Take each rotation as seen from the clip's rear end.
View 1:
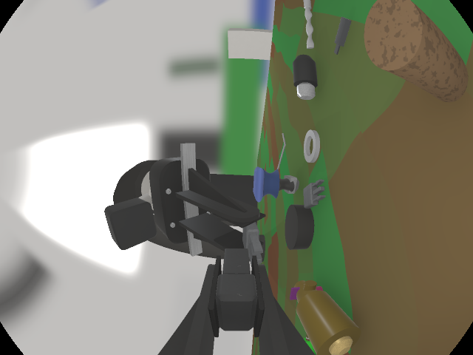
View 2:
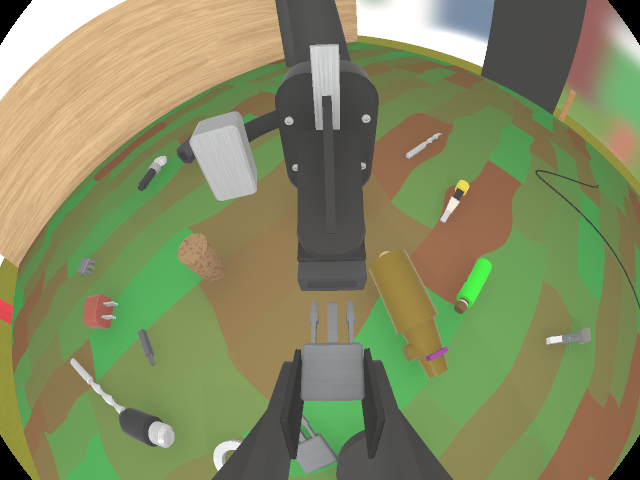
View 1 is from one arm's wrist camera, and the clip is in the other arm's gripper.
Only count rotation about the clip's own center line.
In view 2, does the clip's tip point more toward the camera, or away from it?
Away
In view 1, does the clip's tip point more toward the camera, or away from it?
Toward
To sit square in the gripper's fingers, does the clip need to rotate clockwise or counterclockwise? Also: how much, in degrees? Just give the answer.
0.0 degrees
